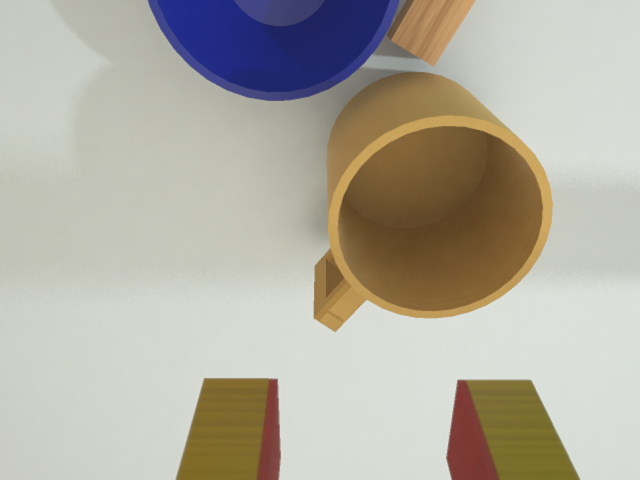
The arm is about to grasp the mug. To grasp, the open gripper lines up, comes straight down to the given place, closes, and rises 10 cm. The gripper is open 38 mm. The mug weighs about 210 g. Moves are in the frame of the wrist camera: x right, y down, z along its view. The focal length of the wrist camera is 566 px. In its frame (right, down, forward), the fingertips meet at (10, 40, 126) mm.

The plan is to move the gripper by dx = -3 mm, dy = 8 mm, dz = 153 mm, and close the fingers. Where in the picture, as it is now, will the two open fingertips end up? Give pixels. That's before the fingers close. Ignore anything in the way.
(295, 337) and (372, 337)

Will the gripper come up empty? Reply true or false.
true

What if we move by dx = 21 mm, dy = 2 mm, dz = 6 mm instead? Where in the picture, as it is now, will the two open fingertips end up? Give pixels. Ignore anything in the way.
(373, 418) and (536, 419)

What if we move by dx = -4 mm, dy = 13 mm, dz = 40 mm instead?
(276, 419) and (406, 420)

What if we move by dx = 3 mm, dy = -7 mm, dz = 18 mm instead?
(295, 369) and (445, 370)

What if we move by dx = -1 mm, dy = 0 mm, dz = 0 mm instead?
(276, 419) and (448, 420)

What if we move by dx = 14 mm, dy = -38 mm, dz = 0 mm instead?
(341, 248) and (513, 249)

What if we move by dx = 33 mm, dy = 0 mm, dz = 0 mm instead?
(427, 418) and (598, 419)

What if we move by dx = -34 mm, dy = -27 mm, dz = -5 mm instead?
(119, 301) and (296, 302)
